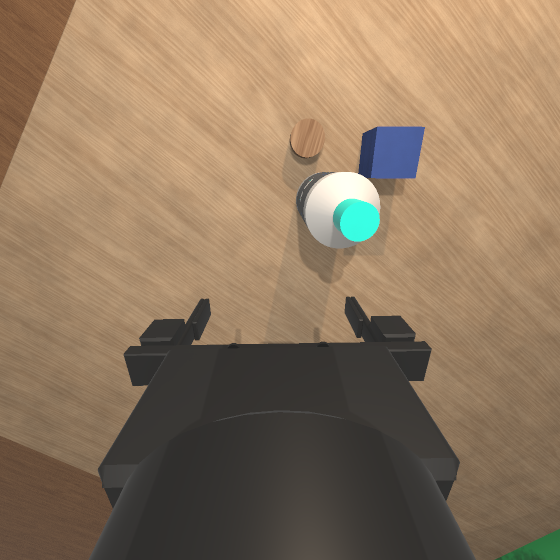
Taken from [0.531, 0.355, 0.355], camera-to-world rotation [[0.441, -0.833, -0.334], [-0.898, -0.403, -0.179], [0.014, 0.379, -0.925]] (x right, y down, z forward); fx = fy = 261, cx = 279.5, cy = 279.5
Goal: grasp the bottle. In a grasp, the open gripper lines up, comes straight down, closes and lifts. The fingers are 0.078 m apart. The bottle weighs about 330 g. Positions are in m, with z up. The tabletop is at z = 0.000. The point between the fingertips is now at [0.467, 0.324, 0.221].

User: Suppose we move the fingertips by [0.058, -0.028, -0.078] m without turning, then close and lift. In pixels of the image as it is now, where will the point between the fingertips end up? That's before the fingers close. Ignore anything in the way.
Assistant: [340, 215]

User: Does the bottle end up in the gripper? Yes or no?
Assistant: Yes

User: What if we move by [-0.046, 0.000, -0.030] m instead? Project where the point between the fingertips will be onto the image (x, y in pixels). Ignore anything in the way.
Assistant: [250, 336]

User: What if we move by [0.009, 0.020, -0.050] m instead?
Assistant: [258, 253]
